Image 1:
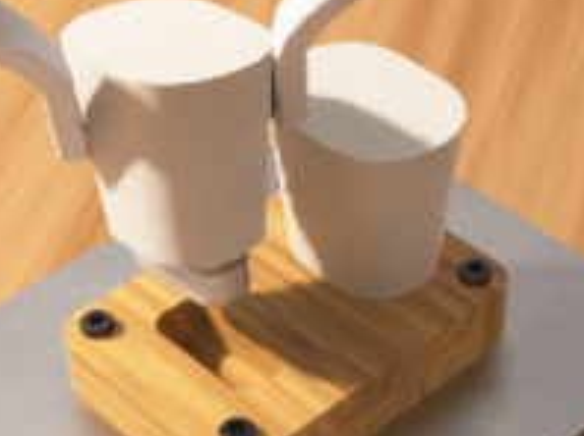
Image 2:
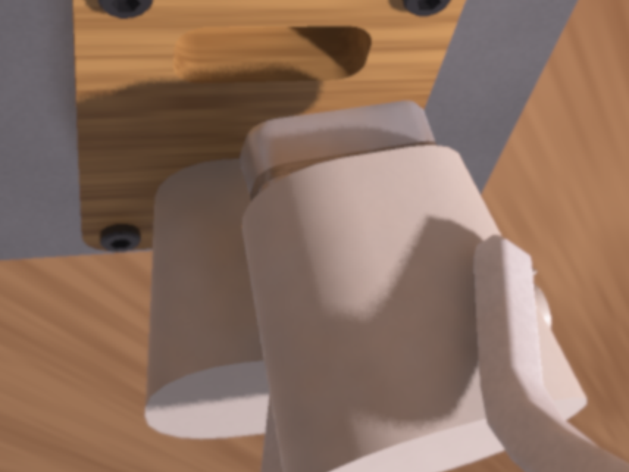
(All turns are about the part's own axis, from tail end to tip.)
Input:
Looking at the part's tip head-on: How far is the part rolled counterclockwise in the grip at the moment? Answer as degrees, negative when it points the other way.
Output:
-30

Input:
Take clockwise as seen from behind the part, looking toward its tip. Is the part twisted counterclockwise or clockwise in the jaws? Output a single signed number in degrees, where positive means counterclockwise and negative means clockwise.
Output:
30

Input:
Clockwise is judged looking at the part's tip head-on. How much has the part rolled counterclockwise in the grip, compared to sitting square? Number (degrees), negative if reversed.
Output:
-30

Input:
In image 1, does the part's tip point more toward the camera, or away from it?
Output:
away

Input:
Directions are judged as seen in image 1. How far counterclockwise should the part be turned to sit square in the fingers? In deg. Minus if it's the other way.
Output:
-30
